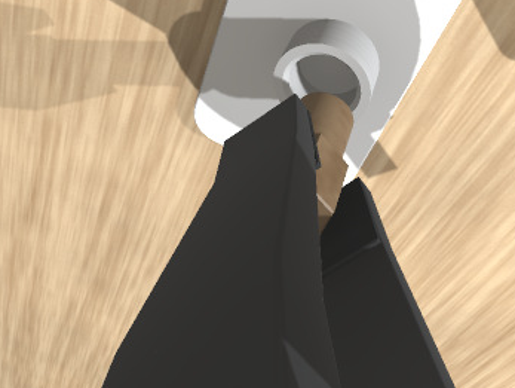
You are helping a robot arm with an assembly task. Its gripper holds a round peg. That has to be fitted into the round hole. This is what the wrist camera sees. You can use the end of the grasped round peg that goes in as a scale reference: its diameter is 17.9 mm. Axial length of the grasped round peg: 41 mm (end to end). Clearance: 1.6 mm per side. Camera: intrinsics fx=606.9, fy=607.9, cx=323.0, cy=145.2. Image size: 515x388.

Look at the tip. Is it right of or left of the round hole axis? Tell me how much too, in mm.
4.1 mm right
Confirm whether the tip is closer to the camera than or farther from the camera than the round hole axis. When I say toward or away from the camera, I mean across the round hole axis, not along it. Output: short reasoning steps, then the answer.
Tip at [325, 113], round hole at [321, 88]
Gap along the axis ≈ 6.2 mm
Pushed straight in, it lands at [330, 102]
Its miss has a component of 9.5 px farther from the camera
Scale that way ≈ 2.67 px/mm
Offset = 9.5 / 2.67 = 3.6 mm
So: farther
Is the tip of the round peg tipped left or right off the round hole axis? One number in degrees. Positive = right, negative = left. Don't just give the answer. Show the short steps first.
Tip at [325, 113]
10 mm back along its center line: [317, 134]
If it were straight, that would be at [317, 134]
The difference has a component of 0.0 px right
At about 3.52 px/mm, that's 0.0 / 3.52 = 0.0 mm
Its rear end leans asin(0.0 / 10) = 0° that way
So: 0
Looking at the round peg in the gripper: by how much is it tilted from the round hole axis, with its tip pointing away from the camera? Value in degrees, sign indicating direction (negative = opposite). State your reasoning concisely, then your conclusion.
Tip at [325, 113]
10 mm back along its center line: [317, 134]
If it were straight, that would be at [317, 134]
The difference has a component of 0.0 px closer to the camera
At about 2.7 px/mm, that's 0.0 / 2.7 = 0.0 mm
Its rear end leans asin(0.0 / 10) = 0° that way
So: 0
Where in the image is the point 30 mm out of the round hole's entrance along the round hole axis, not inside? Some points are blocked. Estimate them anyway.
[294, 150]
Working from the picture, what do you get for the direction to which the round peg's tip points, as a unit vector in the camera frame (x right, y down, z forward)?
[0.23, -0.61, 0.76]
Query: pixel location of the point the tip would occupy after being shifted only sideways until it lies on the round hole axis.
[316, 99]
